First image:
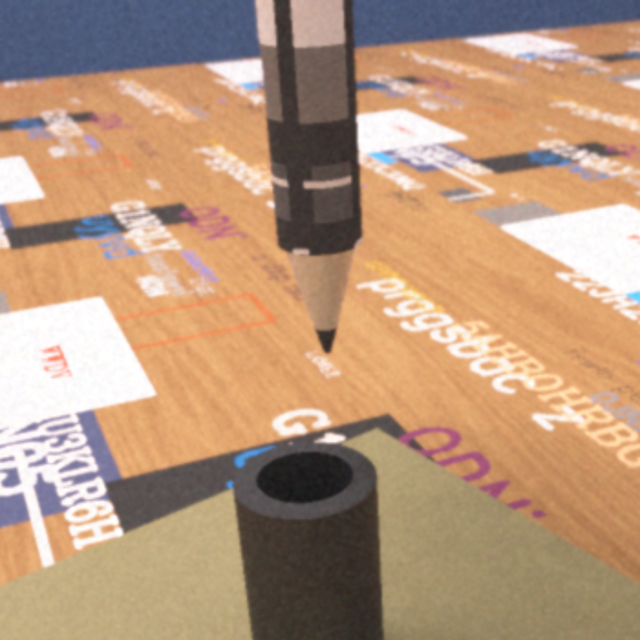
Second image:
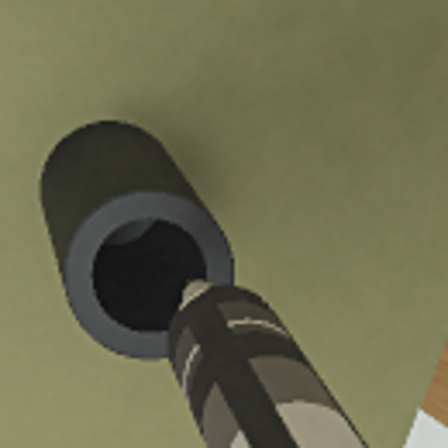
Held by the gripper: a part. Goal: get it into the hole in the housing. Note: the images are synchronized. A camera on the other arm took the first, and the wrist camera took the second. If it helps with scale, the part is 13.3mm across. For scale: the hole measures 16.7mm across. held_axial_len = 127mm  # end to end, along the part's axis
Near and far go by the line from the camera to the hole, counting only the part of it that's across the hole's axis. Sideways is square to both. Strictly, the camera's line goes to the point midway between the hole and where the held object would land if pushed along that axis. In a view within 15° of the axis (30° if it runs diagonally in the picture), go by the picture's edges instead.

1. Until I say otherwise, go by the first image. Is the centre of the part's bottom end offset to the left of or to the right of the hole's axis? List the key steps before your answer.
Leading end at (327, 351), hole at (305, 476)
Gap along the axis ≈ 21.2 mm
Pushed straight in, it lands at (334, 461)
Its miss has a component of 30.6 px to the right
Scale that way ≈ 5.78 px/mm
Offset = 30.6 / 5.78 = 5.3 mm
=> Right
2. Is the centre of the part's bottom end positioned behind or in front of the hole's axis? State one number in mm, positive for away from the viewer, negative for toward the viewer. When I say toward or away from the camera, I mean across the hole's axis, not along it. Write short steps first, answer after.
The first image: leading end at (327, 351), hole at (305, 476)
The second image: leading end at (191, 283), hole at (149, 275)
Let g be the gap along the axis, d the offset away from the first image's camera, and s the offset to the right in the first image
s ≈ 5.3 mm
In the first image it looks 20.1 mm out along the axis: 0.85 g + 0.53 d - 0.01 s = 20.1
In the second image it looks 3.0 mm out along the axis: 0.36 g - 0.92 d - 0.17 s = 3.0
Solving: g = 21.2 mm, d = 4.0 mm
=> 4.0
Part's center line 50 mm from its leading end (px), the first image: (306, 26)
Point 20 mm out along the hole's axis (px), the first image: (296, 371)
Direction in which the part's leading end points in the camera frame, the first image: [0.02, 0.87, 0.50]
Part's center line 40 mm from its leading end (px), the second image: (274, 431)
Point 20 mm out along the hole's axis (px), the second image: (175, 330)
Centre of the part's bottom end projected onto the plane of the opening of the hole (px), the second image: (162, 230)
